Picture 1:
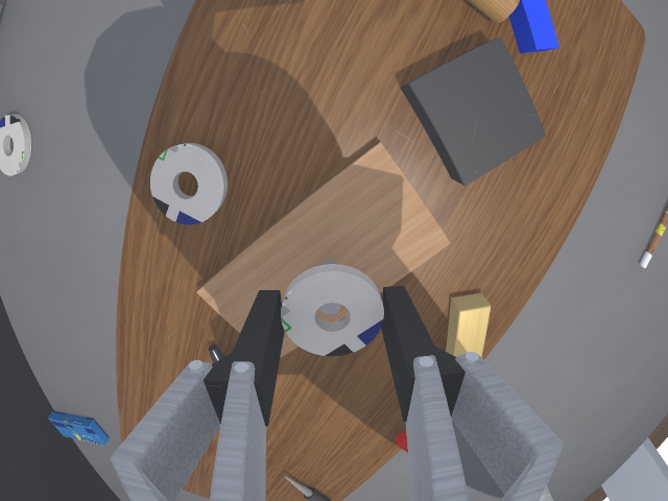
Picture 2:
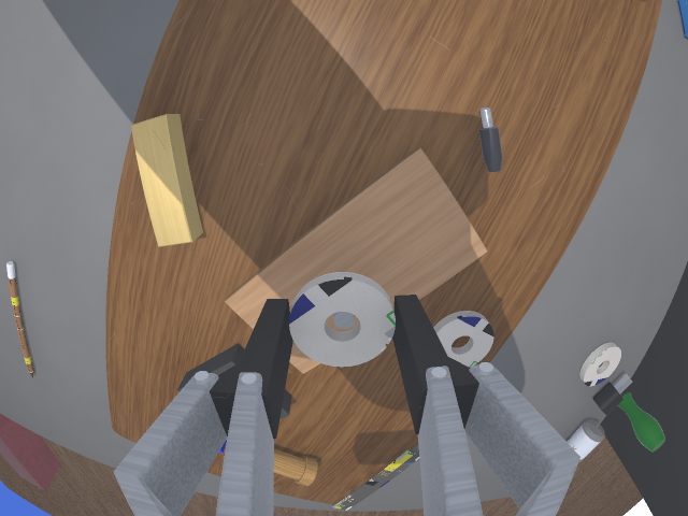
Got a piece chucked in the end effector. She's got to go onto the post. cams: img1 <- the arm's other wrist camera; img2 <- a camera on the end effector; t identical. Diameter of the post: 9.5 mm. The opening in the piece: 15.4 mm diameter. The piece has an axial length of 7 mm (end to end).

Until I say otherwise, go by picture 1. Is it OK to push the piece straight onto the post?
Yes. It's lined up and straight, so push it straight on.
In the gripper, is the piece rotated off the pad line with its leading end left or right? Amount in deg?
0.3° left
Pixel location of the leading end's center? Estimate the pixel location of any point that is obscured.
(332, 308)
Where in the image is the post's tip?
(330, 305)
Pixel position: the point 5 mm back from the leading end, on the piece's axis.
(332, 314)
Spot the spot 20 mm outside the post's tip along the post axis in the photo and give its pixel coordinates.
(330, 332)
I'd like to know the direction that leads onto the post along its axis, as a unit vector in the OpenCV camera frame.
[-0.02, -0.39, 0.92]
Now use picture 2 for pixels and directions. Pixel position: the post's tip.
(344, 320)
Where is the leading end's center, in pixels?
(342, 317)
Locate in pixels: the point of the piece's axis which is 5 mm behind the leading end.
(342, 324)
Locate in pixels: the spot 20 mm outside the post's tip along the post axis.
(345, 348)
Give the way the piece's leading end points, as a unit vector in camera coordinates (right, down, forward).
[-0.02, -0.39, 0.92]
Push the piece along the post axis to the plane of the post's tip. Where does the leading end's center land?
(342, 317)
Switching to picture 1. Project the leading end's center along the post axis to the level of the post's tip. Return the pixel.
(332, 308)
